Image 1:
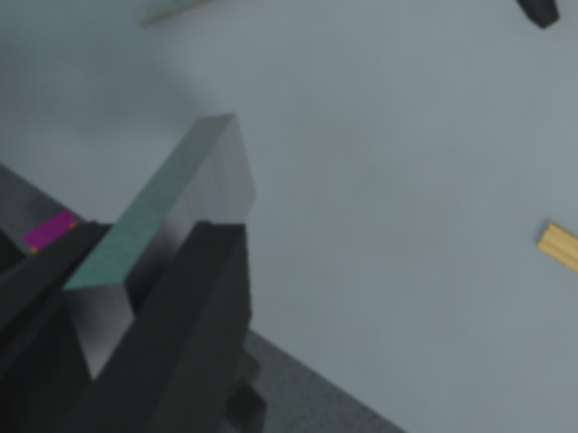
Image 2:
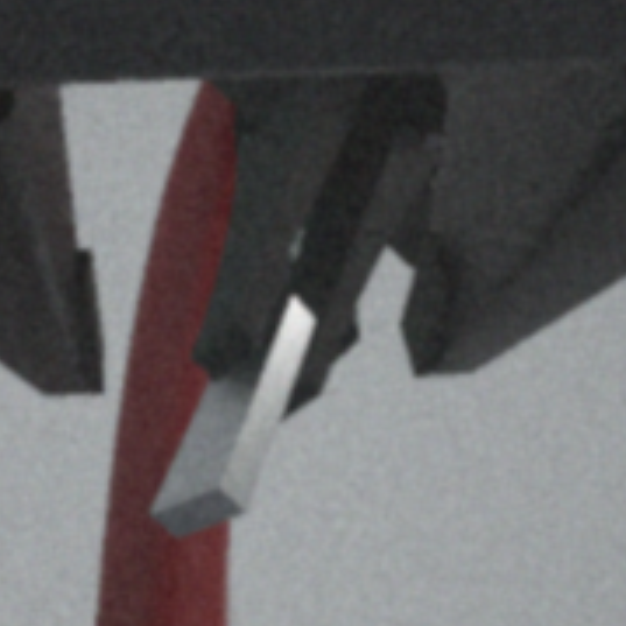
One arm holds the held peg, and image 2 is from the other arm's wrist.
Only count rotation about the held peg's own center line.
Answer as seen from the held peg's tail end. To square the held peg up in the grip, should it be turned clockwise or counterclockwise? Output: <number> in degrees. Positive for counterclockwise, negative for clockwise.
-8.7
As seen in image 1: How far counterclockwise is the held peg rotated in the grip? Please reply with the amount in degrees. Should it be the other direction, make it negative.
8.7
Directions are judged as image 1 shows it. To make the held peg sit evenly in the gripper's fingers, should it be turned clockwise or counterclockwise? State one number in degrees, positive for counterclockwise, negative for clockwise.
-8.7
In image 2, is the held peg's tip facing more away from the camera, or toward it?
Toward
